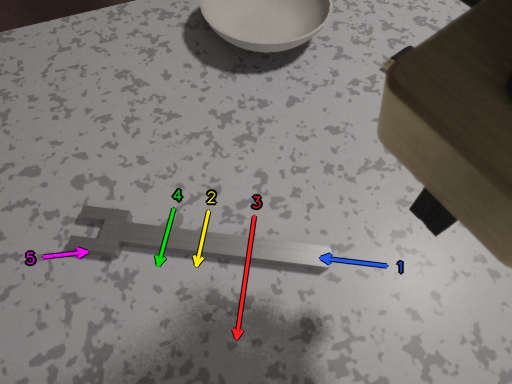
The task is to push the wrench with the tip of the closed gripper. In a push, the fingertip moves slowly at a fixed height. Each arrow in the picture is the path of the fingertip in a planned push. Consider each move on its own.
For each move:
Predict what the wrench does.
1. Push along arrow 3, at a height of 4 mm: It slides, and turns clockwise by about 40° (seen from above).
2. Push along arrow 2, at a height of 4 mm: It slides, and turns clockwise by about 20° (seen from above).
